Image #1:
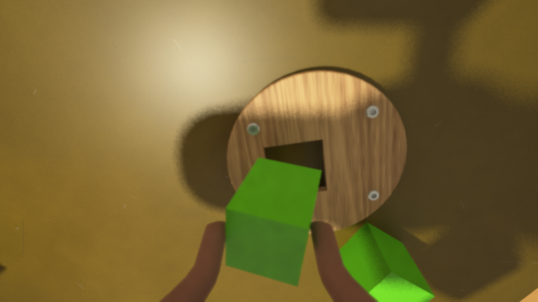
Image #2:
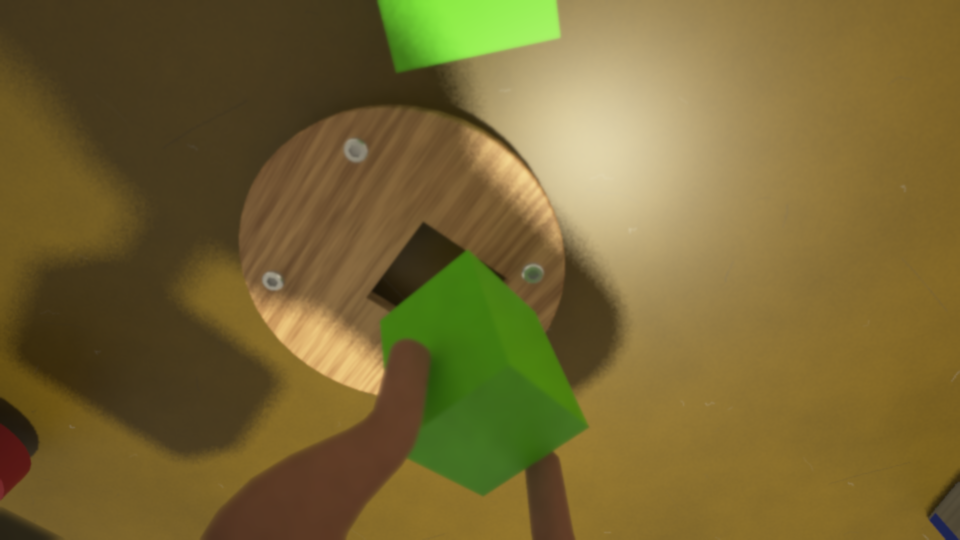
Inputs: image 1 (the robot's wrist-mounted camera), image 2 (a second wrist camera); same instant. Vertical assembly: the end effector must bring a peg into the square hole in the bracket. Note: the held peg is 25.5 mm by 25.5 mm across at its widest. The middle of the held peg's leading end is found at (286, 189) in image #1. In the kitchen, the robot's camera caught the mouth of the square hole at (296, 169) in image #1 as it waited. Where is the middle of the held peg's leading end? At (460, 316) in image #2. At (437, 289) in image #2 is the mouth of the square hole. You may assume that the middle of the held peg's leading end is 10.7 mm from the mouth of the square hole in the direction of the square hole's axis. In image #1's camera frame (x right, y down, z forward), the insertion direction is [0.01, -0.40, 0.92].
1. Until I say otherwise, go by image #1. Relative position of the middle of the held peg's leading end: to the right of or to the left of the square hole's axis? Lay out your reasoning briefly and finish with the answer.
Leading end at (286, 189), square hole at (296, 169)
Gap along the axis ≈ 10.7 mm
Pushed straight in, it lands at (284, 177)
Its miss has a component of 12.3 px left
Scale that way ≈ 2.24 px/mm
Offset = 12.3 / 2.24 = 5.5 mm
Answer: left

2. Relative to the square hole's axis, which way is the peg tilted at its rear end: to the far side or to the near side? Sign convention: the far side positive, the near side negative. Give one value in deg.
2

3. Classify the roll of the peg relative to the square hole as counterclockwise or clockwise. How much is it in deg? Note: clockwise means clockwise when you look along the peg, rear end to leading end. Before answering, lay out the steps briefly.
Across its leading end, its midline runs from (257, 183) to (316, 196)
Matched to the square hole, that would run from (257, 189) to (316, 190)
So it's rolled about 14° clockwise
Answer: 14 deg clockwise

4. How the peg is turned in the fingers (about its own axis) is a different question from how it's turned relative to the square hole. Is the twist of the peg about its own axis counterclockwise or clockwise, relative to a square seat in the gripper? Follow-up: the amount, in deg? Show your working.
Across its leading end, its midline runs from (257, 183) to (316, 196)
Square in the fingers, that would run from (256, 185) to (316, 194)
So it's rolled about 4° clockwise
Answer: 4 deg clockwise

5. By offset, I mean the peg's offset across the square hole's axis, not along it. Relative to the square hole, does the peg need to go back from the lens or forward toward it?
Forward toward the lens, 3.1 mm.

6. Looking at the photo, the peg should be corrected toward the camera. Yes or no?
Yes

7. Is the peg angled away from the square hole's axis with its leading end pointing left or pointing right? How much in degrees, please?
16 deg right

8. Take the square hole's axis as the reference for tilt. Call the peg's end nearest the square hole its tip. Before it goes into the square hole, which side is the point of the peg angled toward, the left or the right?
It's angled toward the right.

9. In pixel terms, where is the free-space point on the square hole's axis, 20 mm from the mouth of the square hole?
(300, 194)

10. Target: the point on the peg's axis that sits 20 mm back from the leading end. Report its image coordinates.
(273, 221)

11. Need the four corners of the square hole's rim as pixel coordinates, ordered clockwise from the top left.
(263, 147), (322, 139), (327, 190), (272, 197)

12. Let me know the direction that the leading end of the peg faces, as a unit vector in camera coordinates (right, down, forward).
[0.27, -0.44, 0.85]

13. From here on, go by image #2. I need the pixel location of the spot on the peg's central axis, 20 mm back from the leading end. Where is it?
(478, 381)

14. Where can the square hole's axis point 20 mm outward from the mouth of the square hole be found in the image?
(428, 336)

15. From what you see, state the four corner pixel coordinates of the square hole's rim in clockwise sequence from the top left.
(423, 221), (510, 280), (450, 348), (365, 297)

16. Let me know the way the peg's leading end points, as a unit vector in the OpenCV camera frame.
[-0.21, -0.57, 0.79]

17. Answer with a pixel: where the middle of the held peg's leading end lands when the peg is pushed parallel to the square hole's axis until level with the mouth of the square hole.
(462, 292)
